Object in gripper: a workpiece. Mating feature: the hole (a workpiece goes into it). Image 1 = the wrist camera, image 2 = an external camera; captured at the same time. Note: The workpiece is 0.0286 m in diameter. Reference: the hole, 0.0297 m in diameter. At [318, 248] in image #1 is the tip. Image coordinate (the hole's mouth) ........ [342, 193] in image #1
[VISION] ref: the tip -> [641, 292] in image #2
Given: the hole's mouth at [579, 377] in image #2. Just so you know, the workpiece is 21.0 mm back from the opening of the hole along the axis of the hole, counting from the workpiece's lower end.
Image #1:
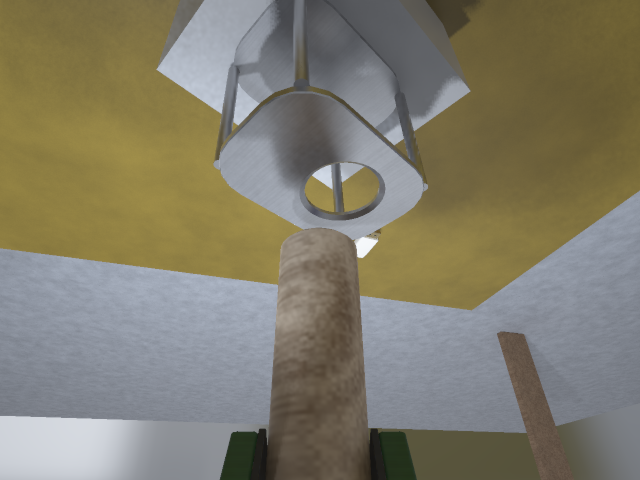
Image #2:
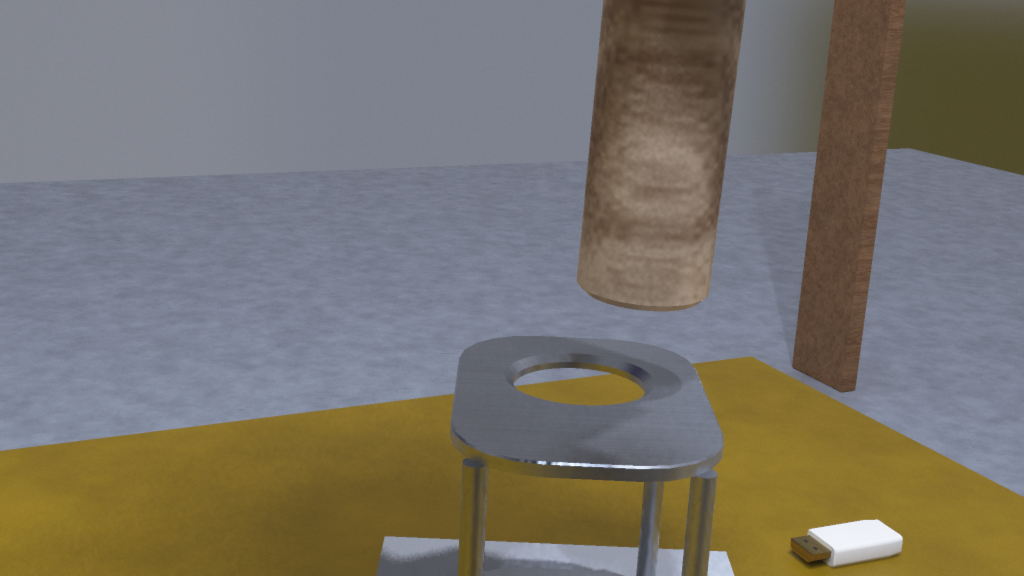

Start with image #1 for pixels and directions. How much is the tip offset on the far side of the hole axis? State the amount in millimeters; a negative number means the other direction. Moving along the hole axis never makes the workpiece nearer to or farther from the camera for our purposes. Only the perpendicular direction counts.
+6
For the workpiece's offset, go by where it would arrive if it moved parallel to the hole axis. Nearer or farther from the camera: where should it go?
nearer
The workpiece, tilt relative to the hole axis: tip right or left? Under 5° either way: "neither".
neither
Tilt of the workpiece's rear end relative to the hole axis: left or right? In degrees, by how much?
2° left
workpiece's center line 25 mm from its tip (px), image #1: [318, 308]
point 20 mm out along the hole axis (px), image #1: [346, 234]
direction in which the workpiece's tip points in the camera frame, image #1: [0.00, -0.83, 0.56]
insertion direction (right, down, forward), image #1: [-0.03, -0.83, 0.56]
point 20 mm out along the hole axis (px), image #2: [585, 291]
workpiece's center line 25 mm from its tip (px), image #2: [654, 179]
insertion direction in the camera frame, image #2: [-0.05, 0.96, 0.27]
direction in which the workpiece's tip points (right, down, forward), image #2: [-0.08, 0.95, 0.29]
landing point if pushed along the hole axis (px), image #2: [634, 383]
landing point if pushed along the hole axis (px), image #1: [316, 206]
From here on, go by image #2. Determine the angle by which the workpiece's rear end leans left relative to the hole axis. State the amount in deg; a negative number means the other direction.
-2
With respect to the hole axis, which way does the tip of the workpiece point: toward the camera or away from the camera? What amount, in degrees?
1° away
